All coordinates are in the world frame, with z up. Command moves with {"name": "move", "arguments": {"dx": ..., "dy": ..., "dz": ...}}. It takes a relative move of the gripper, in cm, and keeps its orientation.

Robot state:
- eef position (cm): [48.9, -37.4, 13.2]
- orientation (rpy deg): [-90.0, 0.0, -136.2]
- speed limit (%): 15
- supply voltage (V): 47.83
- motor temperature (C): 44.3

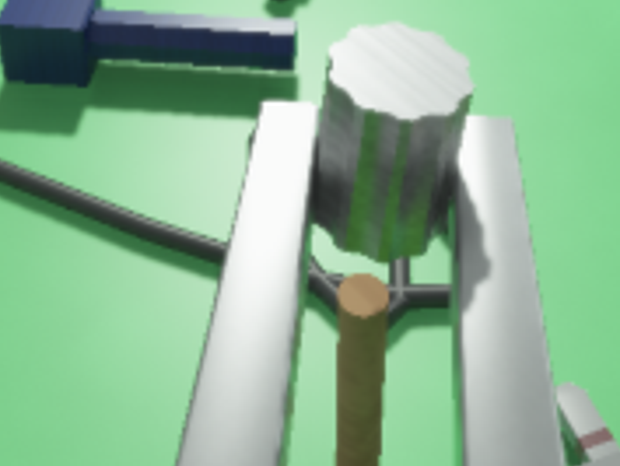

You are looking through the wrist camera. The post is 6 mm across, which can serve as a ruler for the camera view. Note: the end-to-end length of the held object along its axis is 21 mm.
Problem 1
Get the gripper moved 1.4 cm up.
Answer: {"name": "move", "arguments": {"dx": 0.0, "dy": 0.0, "dz": 1.4}}
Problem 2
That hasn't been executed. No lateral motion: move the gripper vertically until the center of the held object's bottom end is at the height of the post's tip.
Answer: {"name": "move", "arguments": {"dx": 0.0, "dy": 0.0, "dz": -1.1}}
